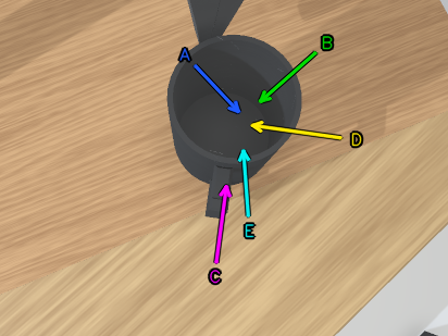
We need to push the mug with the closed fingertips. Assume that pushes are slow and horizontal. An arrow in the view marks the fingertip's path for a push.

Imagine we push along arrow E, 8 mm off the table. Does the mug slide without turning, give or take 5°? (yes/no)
no
